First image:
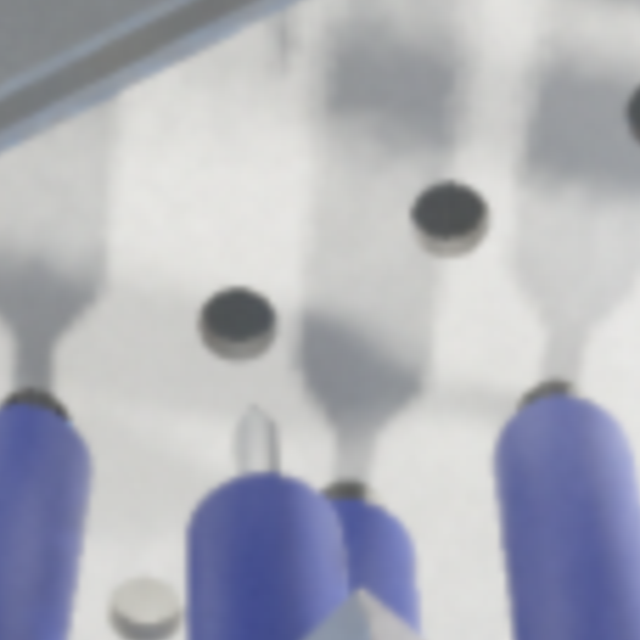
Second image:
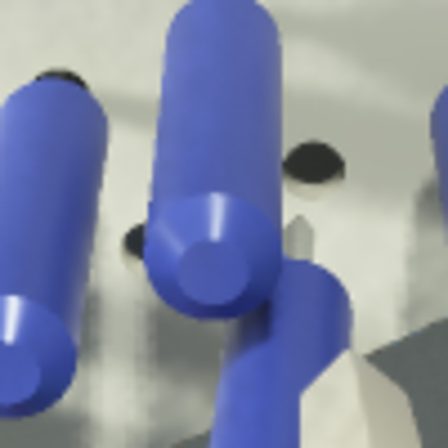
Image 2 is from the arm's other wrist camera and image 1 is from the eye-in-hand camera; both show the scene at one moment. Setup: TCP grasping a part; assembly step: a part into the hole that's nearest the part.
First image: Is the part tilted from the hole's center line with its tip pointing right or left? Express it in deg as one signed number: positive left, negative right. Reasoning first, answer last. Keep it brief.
Tip at [254, 406]
20 mm back along its center line: [265, 566]
If it were straight, that would be at [247, 558]
The difference has a component of 17.7 px right
At about 19.65 px/mm, that's 17.7 / 19.65 = 0.9 mm
Its back end leans asin(0.9 / 20) = 3° that way, so its tip points left
Final answer: 3

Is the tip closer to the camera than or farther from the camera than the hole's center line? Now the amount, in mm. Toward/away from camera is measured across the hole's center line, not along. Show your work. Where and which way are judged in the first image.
The first image: tip at [254, 406], hole at [238, 324]
The second image: tip at [299, 216], hole at [313, 171]
Let g be the gap along the axis, d the offset away from the first image's camera, and s the offset to the right in the first image
s ≈ 1.2 mm
In the first image it looks 4.6 mm out along the axis: 0.36 g + 0.93 d - 0.01 s = 4.6
In the second image it looks 3.2 mm out along the axis: 0.38 g - 0.92 d - 0.08 s = 3.2
Solving: g = 10.7 mm, d = 0.8 mm
Final answer: farther, 0.8 mm

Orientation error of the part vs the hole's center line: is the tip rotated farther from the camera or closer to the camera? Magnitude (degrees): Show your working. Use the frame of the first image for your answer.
If it were straight, the part would be seen about 23° from end-on
It's seen about 24° from end-on
Its back end leans 24 - 23 = 1° farther from the camera, so its tip points closer to the camera
Final answer: closer, 1°
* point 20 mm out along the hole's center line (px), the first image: [230, 460]
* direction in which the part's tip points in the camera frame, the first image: [-0.04, -0.46, 0.89]
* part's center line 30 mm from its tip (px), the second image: [283, 401]
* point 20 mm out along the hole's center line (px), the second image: [317, 283]
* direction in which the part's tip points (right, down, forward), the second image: [0.03, -0.43, 0.90]
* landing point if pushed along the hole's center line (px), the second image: [298, 160]
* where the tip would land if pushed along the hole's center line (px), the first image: [257, 338]
